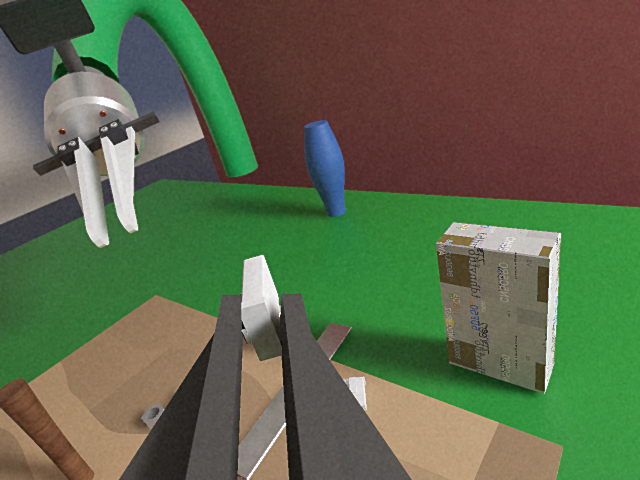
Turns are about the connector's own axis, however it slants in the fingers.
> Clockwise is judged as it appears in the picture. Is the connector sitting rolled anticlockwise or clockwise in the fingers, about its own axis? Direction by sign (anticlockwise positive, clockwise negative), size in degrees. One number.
18
